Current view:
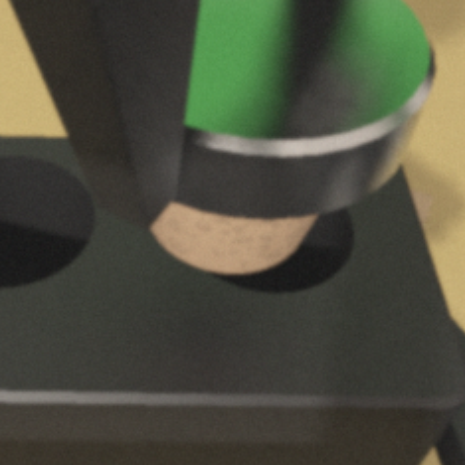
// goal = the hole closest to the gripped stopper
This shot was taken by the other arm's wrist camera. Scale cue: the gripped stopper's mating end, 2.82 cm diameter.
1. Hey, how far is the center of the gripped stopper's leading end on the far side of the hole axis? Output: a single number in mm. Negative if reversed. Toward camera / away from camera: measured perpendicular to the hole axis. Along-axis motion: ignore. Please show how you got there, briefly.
Leading end at (225,210), hole at (265,222)
Gap along the axis ≈ 14.2 mm
Pushed straight in, it lands at (215,273)
Its miss has a component of 59.7 px towards the camera
Scale that way ≈ 4.78 px/mm
Offset = 59.7 / 4.78 = 12.5 mm
Answer: -12.5
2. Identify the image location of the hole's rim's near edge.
(253,290)
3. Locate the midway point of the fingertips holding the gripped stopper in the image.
(236,92)
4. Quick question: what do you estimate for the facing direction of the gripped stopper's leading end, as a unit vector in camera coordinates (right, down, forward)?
[-0.03, 0.66, 0.75]
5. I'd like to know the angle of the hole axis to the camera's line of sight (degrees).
43
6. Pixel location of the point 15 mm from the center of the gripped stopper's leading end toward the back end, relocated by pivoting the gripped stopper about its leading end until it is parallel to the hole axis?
(239,128)
